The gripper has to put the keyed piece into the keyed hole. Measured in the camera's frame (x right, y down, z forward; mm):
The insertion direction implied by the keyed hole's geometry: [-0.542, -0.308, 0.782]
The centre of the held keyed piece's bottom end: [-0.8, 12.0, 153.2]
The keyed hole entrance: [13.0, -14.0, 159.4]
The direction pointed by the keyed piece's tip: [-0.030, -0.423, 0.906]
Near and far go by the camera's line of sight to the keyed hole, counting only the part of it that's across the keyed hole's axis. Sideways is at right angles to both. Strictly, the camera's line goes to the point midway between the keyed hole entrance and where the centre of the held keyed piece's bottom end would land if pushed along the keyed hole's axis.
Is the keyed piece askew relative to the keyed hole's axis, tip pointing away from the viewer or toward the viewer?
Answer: Away
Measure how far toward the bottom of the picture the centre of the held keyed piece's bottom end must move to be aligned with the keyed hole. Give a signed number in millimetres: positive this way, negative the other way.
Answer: -29.2
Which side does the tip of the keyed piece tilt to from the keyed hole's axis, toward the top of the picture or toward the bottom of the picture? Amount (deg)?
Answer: 20° up
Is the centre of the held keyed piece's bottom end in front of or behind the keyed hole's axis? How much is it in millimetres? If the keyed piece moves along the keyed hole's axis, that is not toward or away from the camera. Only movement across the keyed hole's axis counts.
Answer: 4.3 mm in front
